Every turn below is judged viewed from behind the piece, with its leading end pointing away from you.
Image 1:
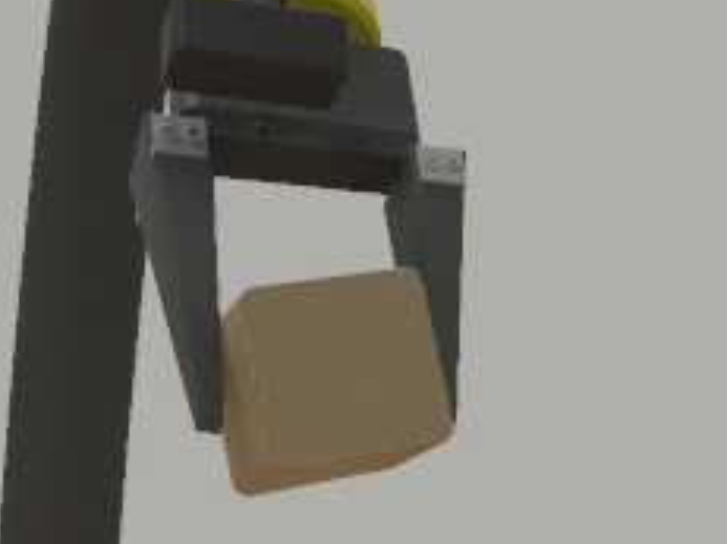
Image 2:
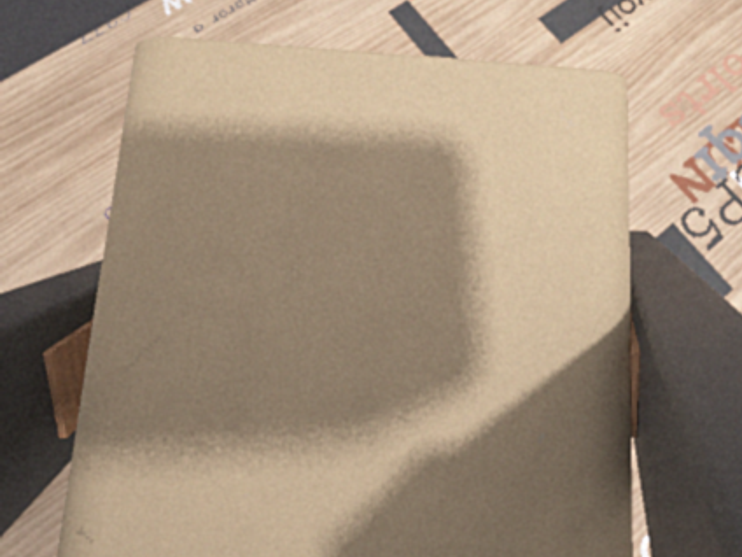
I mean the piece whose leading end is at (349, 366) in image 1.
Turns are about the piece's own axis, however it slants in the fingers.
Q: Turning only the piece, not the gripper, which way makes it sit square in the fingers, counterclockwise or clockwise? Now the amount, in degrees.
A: 12° counterclockwise
